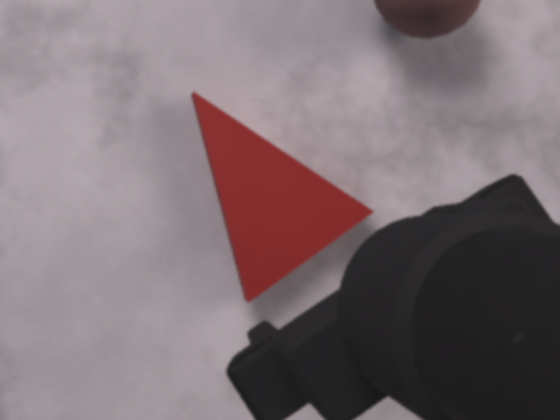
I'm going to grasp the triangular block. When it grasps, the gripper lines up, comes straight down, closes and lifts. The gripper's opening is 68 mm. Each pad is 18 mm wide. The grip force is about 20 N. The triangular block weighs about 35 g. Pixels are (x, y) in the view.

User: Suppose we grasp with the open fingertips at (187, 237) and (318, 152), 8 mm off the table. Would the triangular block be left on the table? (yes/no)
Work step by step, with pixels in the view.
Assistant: Way in: clear.
The fingers overlap it by 6 mm from their tips.
Width at the pads: 44 mm
Once gripped, the pads press on it about 20° from head-on.
Weight: about 35 g
Center of mass: (269, 201), 6 mm horizontally from the middle of where it's gripped
The pads can hold that.
Answer: no
